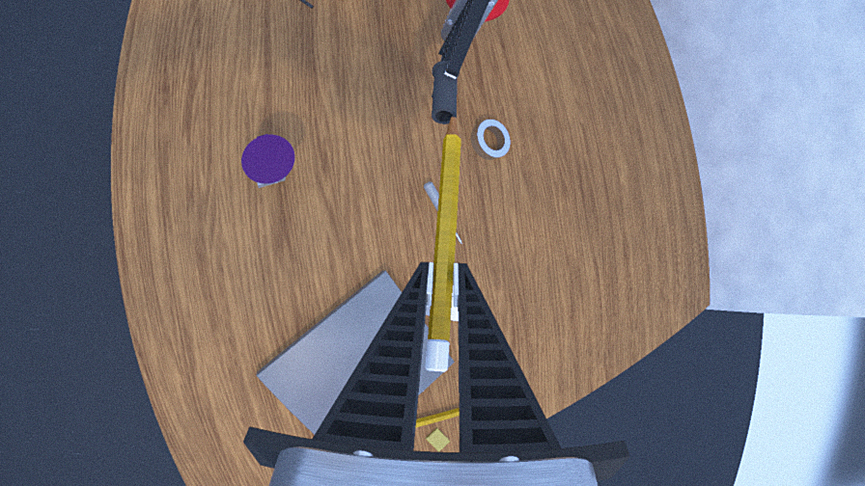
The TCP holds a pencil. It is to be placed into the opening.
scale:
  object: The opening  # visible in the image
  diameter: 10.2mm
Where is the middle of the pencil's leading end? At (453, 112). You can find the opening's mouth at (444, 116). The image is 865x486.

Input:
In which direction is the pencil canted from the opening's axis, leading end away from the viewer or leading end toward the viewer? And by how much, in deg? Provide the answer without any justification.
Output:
Toward, 1°

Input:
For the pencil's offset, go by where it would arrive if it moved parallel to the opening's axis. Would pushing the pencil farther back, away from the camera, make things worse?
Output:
No

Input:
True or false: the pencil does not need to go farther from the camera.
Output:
False

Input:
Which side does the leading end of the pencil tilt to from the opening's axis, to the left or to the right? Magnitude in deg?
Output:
Right, 2°

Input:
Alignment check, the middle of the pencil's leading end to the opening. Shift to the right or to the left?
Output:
Left

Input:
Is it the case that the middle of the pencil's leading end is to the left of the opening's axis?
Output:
No
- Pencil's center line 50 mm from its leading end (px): (448, 189)
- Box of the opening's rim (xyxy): [435, 110, 452, 121]
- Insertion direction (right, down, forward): [0.04, -0.93, 0.36]
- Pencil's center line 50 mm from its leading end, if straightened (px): (452, 189)
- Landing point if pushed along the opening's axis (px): (453, 109)
